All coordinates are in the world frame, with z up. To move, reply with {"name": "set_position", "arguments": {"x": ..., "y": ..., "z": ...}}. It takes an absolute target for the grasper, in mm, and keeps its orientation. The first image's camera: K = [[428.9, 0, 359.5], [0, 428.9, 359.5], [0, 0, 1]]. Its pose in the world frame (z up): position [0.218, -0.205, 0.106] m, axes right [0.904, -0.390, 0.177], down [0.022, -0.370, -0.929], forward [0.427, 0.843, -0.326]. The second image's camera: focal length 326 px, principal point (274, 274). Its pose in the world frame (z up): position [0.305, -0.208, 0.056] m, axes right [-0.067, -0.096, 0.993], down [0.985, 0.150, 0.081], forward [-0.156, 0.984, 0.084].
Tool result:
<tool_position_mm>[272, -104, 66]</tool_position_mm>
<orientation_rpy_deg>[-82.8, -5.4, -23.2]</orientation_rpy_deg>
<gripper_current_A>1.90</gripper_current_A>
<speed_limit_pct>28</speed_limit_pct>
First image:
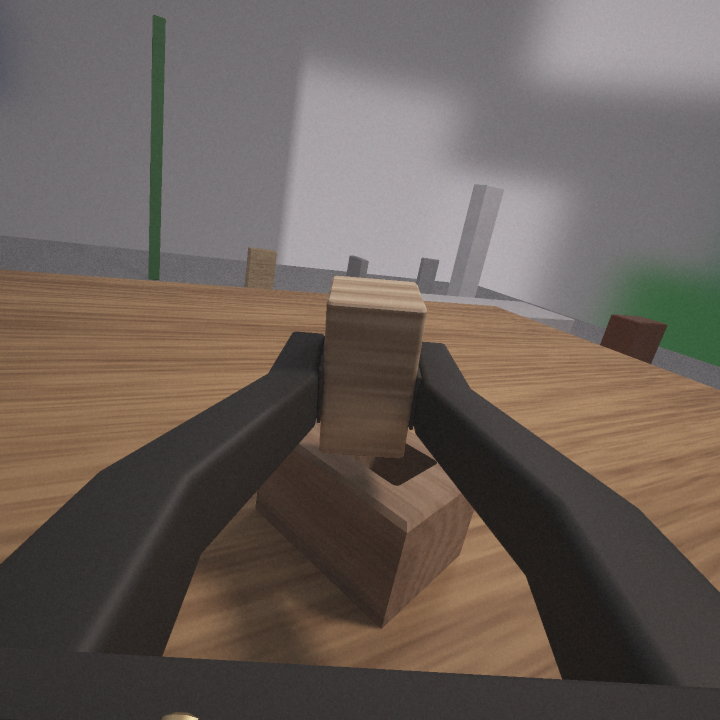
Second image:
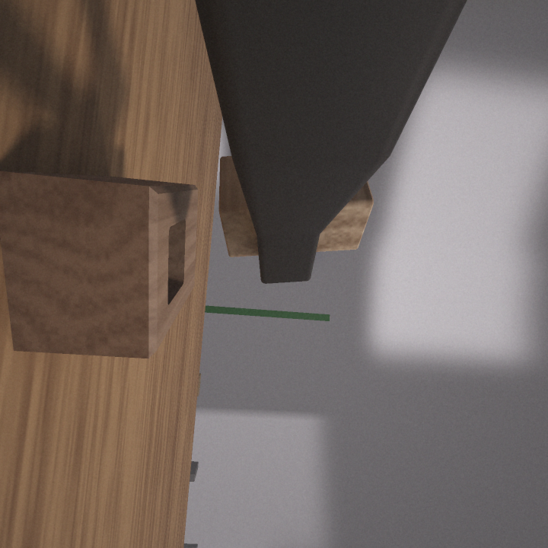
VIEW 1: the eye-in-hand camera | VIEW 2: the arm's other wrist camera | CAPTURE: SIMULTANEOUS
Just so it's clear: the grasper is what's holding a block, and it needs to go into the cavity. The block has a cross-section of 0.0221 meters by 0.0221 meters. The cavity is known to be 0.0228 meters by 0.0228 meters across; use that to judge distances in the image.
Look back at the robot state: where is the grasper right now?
[272, -104, 66]
